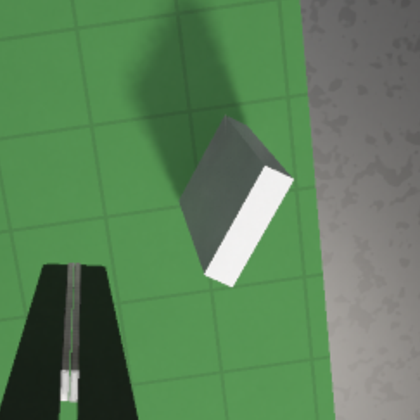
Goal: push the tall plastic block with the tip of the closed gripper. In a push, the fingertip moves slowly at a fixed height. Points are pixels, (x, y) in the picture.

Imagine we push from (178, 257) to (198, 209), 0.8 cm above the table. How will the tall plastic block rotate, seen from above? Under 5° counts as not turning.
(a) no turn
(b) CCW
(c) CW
a

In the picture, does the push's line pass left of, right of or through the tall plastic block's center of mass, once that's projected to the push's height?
Through it
